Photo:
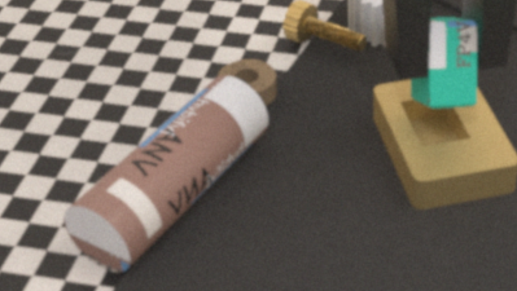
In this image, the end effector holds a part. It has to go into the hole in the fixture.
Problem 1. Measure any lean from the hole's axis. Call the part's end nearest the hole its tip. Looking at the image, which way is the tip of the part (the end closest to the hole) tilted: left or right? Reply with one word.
right
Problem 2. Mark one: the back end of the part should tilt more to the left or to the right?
right
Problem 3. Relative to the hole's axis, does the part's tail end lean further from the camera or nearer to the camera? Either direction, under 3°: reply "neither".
Further
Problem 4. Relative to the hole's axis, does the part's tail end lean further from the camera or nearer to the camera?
Further
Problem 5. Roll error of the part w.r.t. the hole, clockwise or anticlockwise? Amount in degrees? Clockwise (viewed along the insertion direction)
2° clockwise
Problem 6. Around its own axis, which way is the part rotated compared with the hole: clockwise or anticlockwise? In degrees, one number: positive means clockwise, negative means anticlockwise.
2
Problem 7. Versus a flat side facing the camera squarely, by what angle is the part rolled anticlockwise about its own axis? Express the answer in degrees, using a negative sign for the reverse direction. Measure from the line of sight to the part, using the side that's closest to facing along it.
17
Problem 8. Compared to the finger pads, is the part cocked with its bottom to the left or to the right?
Left
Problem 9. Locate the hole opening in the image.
(434, 119)
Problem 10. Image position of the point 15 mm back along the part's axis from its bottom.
(442, 53)
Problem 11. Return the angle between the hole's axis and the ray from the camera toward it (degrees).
51
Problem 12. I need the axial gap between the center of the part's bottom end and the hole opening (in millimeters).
7
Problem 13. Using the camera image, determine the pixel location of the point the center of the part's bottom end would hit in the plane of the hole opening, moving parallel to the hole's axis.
(441, 121)
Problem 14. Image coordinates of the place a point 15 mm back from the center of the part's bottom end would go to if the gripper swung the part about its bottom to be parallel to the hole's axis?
(445, 62)
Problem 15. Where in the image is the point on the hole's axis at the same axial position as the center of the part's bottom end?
(435, 100)
